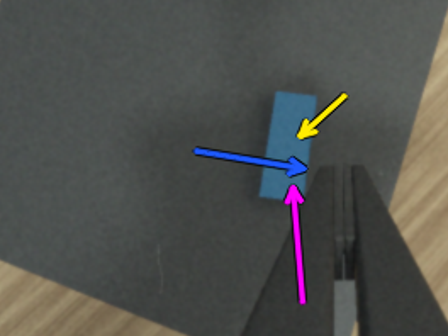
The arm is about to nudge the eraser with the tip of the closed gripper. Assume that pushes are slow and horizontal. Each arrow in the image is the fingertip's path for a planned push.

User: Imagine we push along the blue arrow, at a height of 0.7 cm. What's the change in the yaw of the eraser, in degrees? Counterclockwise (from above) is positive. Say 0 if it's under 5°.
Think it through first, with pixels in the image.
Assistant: The push goes from [196, 151] to [303, 168].
In the image, it goes mostly right.
The center of mass is at [289, 145].
The push's line passes below the center of mass.
Pushing right, below the center of mass, turns it counterclockwise.
Answer: 49
